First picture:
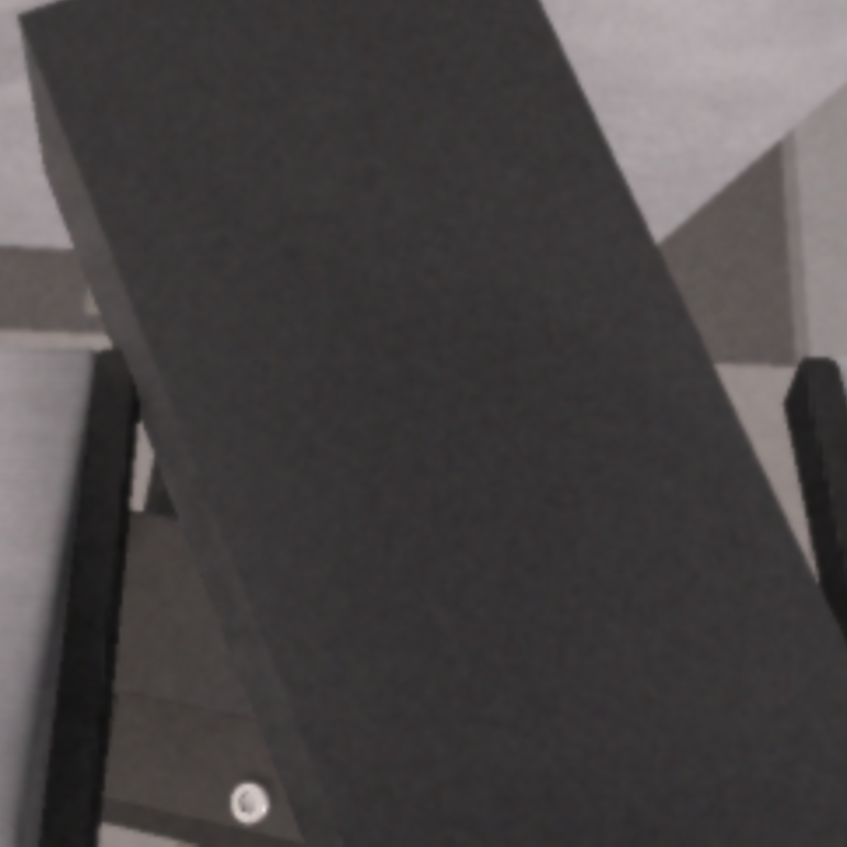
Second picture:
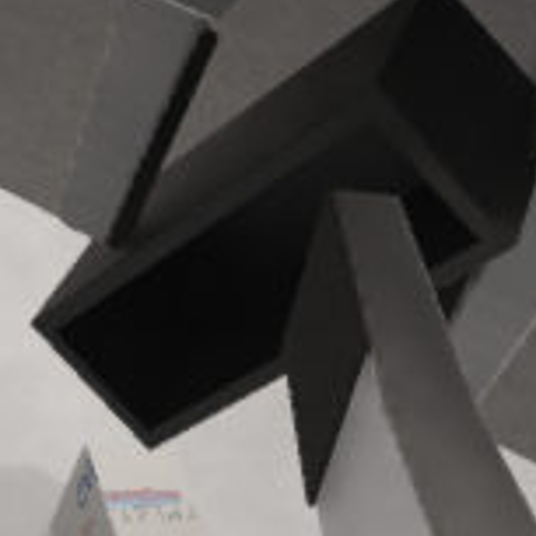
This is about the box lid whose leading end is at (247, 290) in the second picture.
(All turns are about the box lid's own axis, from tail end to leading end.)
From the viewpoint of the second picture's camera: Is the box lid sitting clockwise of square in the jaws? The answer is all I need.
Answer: yes

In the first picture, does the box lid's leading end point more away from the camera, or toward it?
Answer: away
